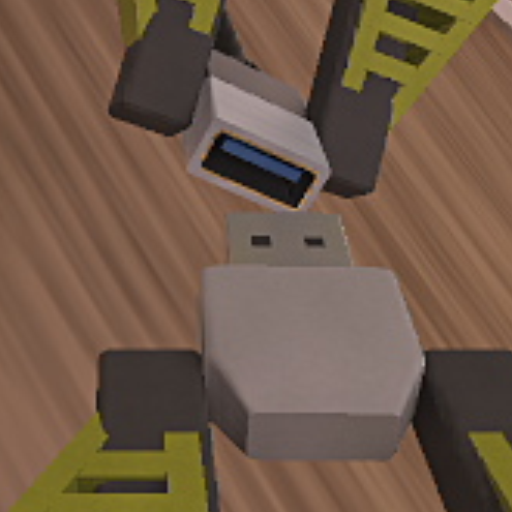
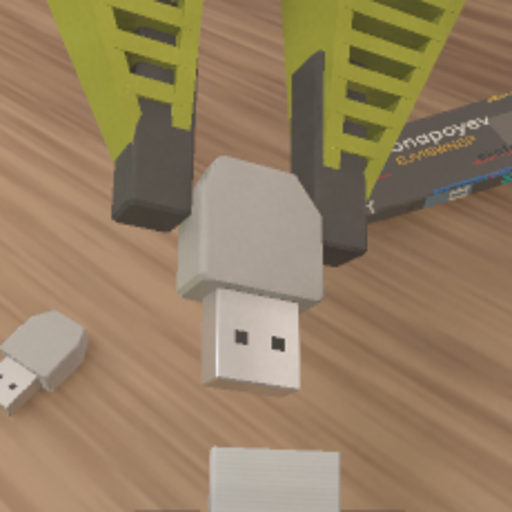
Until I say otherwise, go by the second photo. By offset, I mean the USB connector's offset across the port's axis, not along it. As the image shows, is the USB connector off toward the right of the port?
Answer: No
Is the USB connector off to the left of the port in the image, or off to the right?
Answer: It's off to the left.
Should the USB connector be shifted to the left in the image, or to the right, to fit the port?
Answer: It should be shifted to the right.
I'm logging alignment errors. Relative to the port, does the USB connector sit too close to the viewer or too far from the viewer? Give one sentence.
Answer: It sits too far from the viewer.
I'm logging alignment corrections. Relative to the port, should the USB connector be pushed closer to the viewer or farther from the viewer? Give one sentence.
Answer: It should be pushed closer to the viewer.
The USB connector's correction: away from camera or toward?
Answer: Toward the camera.
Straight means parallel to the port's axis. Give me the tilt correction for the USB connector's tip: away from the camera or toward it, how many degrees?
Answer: Away from the camera, 3.4°
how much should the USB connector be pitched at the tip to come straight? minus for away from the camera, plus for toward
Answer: -3.4°
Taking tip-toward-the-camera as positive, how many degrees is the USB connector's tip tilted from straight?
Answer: 3.4 degrees
